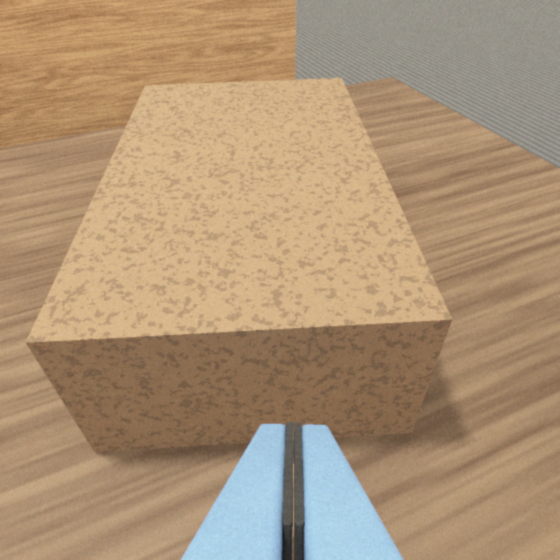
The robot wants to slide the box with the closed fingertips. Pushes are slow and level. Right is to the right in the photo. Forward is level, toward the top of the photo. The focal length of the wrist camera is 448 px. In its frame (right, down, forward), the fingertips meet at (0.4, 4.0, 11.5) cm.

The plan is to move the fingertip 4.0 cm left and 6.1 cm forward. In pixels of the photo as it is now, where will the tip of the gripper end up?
(177, 279)

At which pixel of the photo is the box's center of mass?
(248, 219)

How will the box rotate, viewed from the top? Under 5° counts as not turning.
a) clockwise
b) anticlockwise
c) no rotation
a

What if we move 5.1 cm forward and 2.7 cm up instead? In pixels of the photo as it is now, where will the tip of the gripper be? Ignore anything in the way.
(290, 233)

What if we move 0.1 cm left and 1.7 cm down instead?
(291, 467)

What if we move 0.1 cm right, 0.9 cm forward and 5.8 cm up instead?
(298, 233)

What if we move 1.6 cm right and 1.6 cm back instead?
(366, 503)
